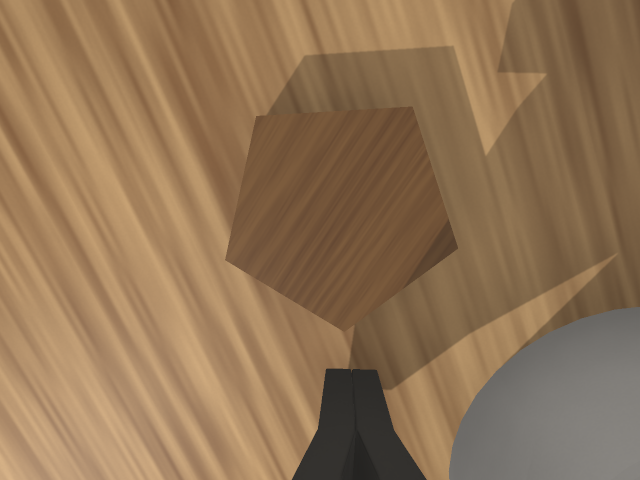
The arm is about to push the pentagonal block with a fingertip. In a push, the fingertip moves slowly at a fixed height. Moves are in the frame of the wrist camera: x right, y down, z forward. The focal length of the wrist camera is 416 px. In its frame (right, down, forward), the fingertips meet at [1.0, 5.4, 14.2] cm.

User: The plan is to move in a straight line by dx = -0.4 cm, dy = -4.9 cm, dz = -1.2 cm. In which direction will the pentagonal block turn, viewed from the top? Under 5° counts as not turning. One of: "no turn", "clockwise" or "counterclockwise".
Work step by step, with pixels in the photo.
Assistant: The push goes from [349, 397] to [340, 254].
In the photo, it goes mostly up.
The center of mass is at [338, 212].
The push's line passes through the center of mass.
Pushing up, through the center of mass, slides it with almost no turn.
Answer: no turn
